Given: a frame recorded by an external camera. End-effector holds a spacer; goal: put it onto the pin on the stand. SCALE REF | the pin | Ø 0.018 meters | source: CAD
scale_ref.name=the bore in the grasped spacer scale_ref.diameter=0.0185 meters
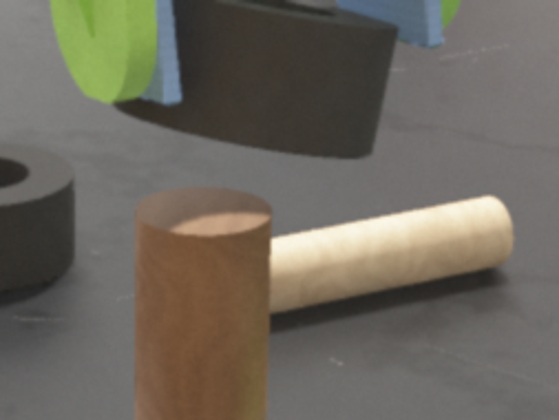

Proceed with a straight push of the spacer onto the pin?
No. Tilt the spacer's upper end 10° to the left and 12° nearer to the camera, pivoting on its lower end. Move the spacer 4.7 mm to the left and 2.5 mm nearer to the camera. Then push it straight on.

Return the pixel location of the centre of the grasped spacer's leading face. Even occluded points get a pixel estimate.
(241, 128)

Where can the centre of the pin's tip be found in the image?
(203, 210)

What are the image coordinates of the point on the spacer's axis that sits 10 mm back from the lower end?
(256, 51)

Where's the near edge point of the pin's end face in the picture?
(202, 235)

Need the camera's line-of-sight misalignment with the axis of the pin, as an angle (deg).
70

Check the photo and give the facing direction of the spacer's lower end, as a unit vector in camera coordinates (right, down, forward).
[-0.18, 0.94, 0.28]

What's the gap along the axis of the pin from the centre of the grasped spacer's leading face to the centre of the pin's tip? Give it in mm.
10.4 mm

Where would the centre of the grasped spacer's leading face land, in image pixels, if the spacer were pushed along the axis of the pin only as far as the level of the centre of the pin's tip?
(239, 204)

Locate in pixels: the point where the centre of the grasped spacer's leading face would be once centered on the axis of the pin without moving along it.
(204, 134)
